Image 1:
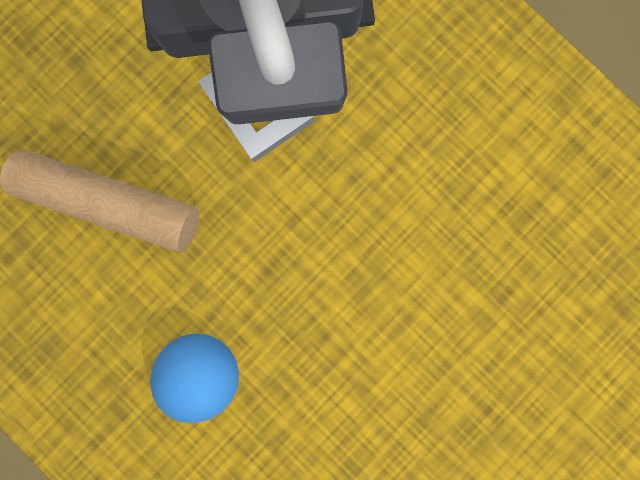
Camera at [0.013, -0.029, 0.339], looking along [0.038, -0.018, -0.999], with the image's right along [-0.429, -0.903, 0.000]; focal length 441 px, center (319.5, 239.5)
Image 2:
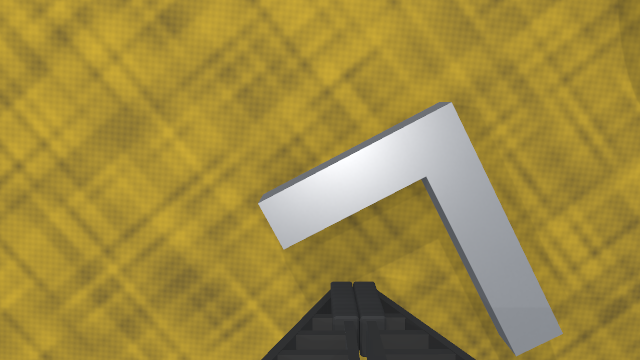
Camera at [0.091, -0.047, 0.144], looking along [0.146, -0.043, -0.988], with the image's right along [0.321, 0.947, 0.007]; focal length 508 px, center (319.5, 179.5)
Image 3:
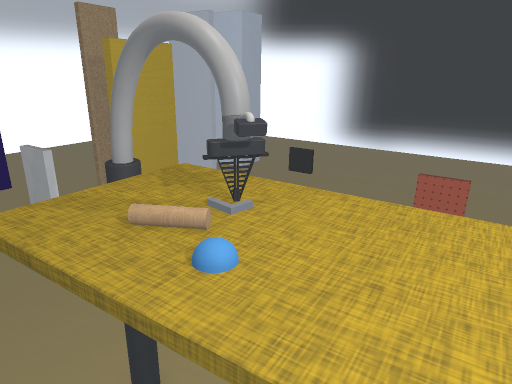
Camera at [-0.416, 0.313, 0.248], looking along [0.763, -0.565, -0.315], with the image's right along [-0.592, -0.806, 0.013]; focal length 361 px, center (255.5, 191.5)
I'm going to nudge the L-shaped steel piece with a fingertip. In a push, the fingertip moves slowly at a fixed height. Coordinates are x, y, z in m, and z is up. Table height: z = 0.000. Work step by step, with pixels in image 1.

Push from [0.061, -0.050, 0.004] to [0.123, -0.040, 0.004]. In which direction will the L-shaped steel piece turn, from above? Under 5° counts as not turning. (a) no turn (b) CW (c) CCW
Center of mass: [253, 121]
Path: [317, 189] to [270, 122]
Looking along the push, its line passes 0.011 m right of the center of mass.
Pushing on the right turns it counterclockwise.
Answer: c
